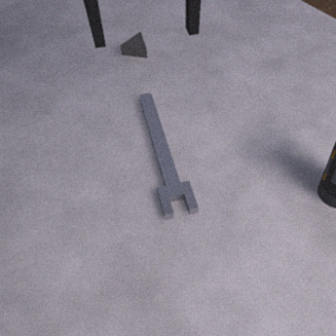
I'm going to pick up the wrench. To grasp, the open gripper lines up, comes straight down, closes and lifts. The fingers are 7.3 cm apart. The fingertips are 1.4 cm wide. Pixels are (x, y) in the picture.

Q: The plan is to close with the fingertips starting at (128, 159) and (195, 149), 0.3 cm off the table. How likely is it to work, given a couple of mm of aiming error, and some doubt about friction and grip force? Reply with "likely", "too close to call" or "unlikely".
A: likely
